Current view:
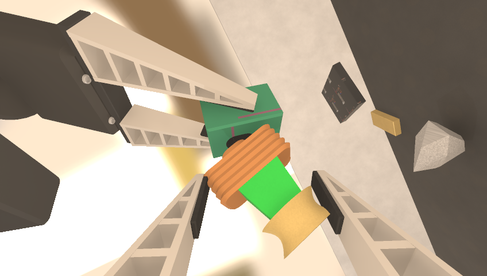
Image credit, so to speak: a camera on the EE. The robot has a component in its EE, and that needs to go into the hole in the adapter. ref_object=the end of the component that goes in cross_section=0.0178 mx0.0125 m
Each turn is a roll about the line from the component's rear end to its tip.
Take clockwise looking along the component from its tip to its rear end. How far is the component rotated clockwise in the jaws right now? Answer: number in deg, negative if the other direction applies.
14
